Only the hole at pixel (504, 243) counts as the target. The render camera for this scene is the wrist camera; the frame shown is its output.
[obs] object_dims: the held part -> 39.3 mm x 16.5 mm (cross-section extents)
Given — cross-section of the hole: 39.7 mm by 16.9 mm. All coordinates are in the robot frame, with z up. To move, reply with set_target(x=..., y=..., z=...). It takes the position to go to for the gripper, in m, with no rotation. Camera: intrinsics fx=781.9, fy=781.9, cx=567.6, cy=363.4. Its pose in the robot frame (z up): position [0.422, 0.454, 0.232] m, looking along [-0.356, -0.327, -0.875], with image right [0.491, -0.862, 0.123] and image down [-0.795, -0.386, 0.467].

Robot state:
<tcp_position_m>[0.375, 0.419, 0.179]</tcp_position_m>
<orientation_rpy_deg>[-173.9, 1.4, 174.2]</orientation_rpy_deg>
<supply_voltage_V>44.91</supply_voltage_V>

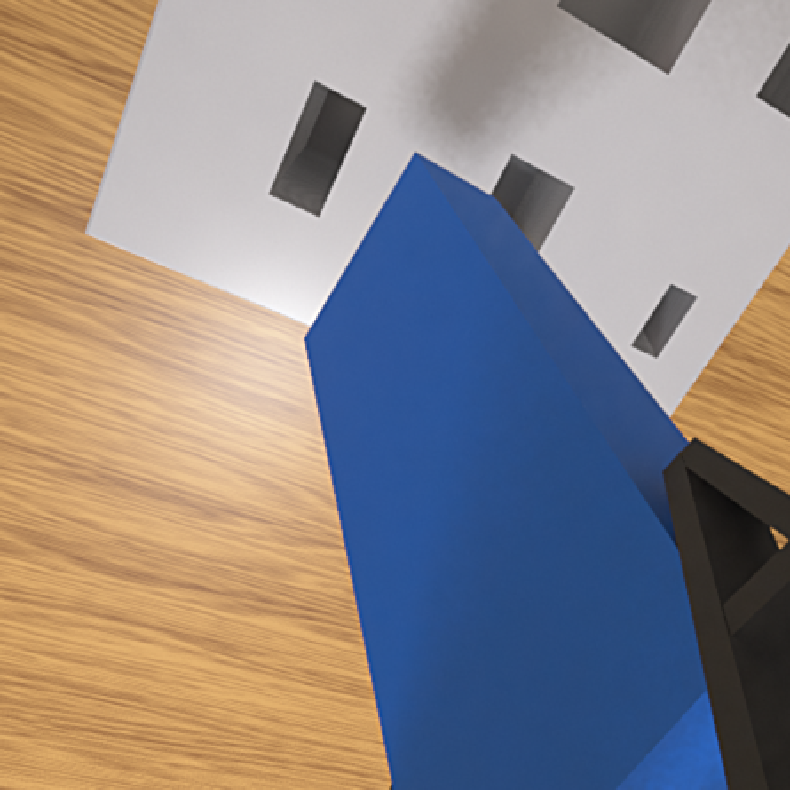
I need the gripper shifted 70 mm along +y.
set_target(x=0.375, y=0.489, z=0.179)

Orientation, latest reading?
[-173.9, 1.4, 174.2]
